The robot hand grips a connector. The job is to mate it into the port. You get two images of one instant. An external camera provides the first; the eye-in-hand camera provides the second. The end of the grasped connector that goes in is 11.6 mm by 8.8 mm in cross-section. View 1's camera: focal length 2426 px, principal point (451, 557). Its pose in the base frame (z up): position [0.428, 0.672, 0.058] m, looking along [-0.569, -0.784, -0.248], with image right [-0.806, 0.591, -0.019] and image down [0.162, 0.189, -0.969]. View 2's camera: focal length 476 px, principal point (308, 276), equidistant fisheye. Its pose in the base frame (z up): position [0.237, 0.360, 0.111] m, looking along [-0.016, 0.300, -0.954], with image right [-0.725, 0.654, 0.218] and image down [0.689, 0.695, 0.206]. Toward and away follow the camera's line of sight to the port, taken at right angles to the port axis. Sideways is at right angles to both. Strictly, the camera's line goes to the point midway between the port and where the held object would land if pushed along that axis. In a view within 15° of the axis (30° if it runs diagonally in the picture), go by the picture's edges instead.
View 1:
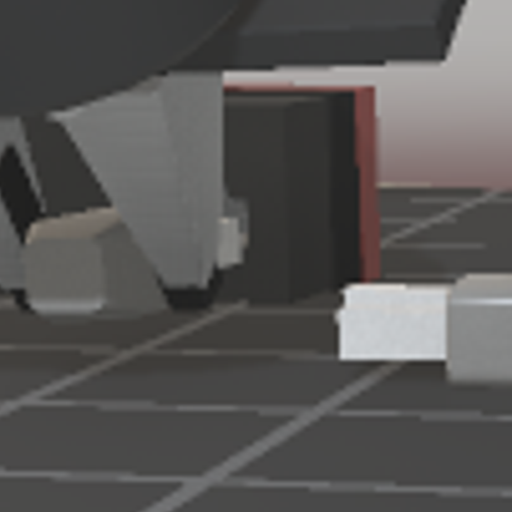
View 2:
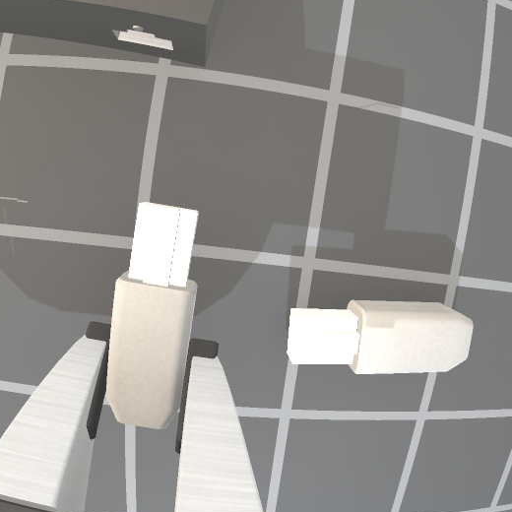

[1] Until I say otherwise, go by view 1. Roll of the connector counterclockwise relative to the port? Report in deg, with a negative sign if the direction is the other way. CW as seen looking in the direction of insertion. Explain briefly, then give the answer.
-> Across its tip, its midline runs from (202, 210) to (206, 270)
Matched to the port, that would run from (203, 210) to (205, 270)
So it's rolled about 2° counterclockwise
Answer: +2

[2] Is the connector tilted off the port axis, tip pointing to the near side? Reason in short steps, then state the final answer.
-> Tip at (204, 240)
30 mm back along its center line: (117, 261)
If it were straight, that would be at (108, 266)
The difference has a component of 9.4 px to the near side
At about 6.44 px/mm, that's 9.4 / 6.44 = 1.5 mm
Its rear end leans asin(1.5 / 30) = 3° that way, so its tip points to the far side
Answer: No

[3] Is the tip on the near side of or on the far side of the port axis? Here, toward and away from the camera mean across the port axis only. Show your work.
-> View 1: tip at (204, 240), port at (212, 221)
View 2: tip at (170, 206), port at (143, 40)
Let g be the gap along the axis, d the offset away from view 1's camera, and s the offset downward in view 1
s ≈ 2.4 mm
In view 1 it looks 1.9 mm out along the axis: 0.45 g + 0.89 d - 0.01 s = 1.9
In view 2 it looks 30.1 mm out along the axis: 0.97 g + 0.11 d + 0.22 s = 30.1
Solving: g = 32.1 mm, d = -14.1 mm
Answer: Near side

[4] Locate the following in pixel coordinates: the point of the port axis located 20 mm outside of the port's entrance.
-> (156, 236)

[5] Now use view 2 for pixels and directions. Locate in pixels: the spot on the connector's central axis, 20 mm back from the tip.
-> (155, 303)

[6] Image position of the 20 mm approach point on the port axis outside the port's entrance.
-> (117, 134)

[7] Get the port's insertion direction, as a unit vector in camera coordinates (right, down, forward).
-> [0.24, -0.96, -0.15]

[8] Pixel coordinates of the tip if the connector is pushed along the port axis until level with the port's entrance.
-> (209, 52)

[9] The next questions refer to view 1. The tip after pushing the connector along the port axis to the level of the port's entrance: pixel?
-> (291, 216)

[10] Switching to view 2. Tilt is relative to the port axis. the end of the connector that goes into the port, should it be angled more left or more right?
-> right

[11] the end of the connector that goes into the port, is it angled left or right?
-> left
